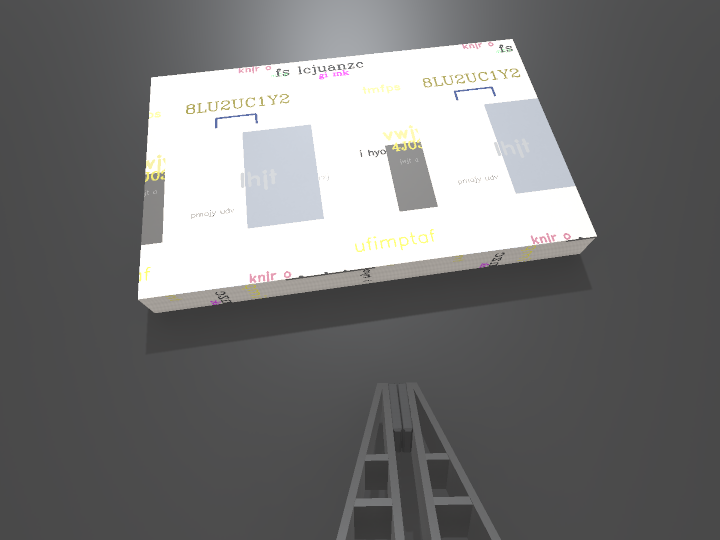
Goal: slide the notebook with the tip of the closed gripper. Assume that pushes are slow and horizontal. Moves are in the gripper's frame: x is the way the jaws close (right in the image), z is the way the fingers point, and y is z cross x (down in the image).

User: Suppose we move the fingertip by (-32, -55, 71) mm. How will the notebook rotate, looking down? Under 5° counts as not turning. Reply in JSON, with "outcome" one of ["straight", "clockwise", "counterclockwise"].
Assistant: {"outcome": "clockwise"}

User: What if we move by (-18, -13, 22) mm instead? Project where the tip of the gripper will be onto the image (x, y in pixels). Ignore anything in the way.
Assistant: (330, 306)

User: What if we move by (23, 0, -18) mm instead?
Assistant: (503, 450)
